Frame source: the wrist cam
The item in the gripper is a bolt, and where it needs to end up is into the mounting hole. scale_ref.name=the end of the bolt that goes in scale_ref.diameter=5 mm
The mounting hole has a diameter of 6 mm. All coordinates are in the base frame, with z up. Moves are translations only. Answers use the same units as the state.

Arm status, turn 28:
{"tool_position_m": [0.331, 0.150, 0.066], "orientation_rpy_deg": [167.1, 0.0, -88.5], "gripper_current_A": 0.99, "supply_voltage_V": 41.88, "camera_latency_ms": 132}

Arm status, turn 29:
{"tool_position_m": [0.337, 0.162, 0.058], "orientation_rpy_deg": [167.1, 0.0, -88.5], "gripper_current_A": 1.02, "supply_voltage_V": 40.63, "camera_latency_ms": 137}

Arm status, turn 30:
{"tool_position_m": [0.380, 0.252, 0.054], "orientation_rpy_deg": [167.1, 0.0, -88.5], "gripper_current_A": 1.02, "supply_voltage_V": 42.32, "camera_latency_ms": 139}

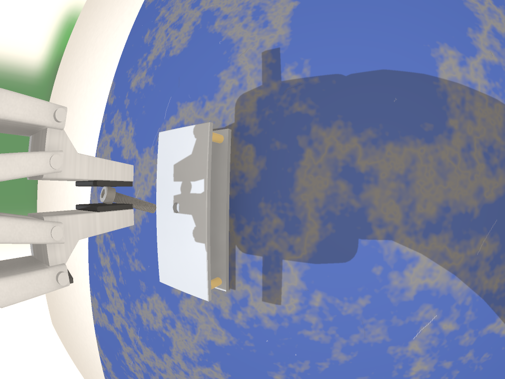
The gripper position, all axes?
[0.380, 0.252, 0.054]
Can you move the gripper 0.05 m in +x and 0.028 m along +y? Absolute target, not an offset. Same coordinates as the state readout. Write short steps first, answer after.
Now at [0.380, 0.252, 0.054]
Move by [0.050, 0.028, 0.000]
x: 0.380 + 0.050 = 0.430
y: 0.252 + 0.028 = 0.280
z: 0.054 + 0.000 = 0.054
Answer: [0.430, 0.280, 0.054]
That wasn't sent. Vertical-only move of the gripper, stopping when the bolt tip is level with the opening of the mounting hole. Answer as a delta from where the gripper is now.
[0.000, 0.000, -0.016]
